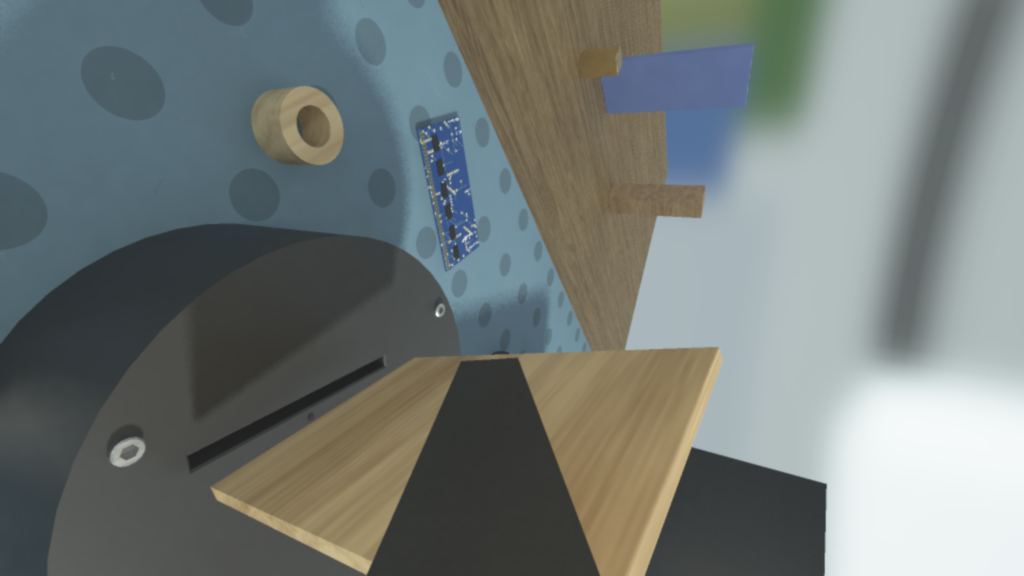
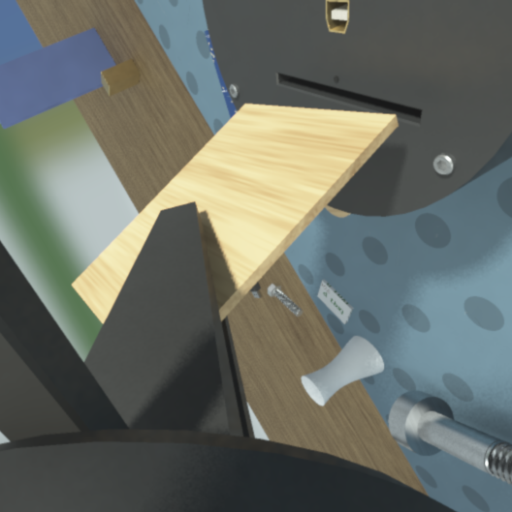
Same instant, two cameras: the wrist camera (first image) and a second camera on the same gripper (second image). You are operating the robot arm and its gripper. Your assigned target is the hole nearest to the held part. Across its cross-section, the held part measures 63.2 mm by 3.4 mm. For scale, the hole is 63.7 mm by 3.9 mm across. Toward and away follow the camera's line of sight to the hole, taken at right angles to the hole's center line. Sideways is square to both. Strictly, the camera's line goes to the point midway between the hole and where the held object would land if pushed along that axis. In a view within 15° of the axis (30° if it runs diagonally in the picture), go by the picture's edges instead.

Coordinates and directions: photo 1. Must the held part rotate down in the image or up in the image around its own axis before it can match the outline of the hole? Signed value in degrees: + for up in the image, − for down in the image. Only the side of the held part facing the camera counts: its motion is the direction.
6

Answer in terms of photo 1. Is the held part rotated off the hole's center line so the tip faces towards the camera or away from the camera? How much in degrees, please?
Away, 17°

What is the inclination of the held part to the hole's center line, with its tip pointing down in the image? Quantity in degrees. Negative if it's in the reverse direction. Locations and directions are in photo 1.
7

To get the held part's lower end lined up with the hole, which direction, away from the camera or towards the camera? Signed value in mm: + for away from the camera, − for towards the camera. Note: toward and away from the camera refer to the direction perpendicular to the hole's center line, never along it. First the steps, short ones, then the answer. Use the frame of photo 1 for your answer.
Photo 1: tip at (335, 414), hole at (308, 401)
Photo 2: tip at (309, 112), hole at (336, 95)
Let g be the gap along the axis, d the offset away from photo 1's camera, and s the offset downward in photo 1
s ≈ 0.9 mm
In photo 1 it looks 8.0 mm out along the axis: 0.69 g + 0.73 d = 8.0
In photo 2 it looks 1.0 mm across the axis (down is positive): -0.95 d - 0.31 s = 1.0
Solving: g = 13.0 mm, d = -1.3 mm
Answer: 1.3
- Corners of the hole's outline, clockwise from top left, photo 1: (189, 456), (384, 356), (385, 366), (192, 470)
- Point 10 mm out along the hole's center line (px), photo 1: (332, 409)
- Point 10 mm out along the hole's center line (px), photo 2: (313, 106)
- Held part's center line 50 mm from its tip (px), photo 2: (206, 221)
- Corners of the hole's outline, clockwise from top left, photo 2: (276, 73), (420, 111), (418, 124), (277, 83)
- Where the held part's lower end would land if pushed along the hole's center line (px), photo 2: (339, 96)
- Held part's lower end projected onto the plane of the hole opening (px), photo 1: (304, 403)

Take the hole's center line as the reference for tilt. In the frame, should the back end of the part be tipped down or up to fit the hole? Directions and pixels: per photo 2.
up

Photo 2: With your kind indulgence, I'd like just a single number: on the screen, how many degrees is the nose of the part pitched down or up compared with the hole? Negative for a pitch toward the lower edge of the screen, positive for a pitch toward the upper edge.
+19°
